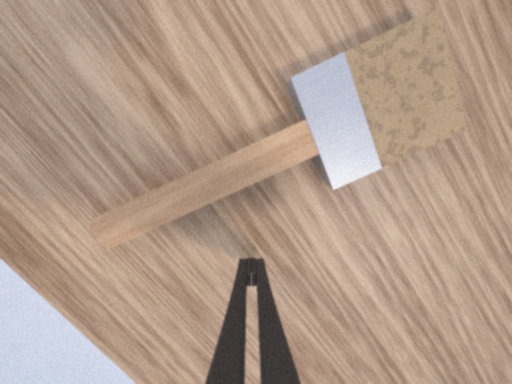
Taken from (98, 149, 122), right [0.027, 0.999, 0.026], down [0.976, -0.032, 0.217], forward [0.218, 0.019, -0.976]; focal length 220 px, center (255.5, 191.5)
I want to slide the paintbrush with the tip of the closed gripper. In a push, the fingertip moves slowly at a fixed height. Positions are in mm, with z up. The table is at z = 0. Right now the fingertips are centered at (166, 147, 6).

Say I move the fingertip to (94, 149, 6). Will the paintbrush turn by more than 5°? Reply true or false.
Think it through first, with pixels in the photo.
The push goes from (251, 263) to (249, 135).
In the photo, it goes mostly up.
The center of mass is at (307, 138).
The push's line passes left of the center of mass.
Pushing up, left of the center of mass, turns it clockwise.
Answer: true
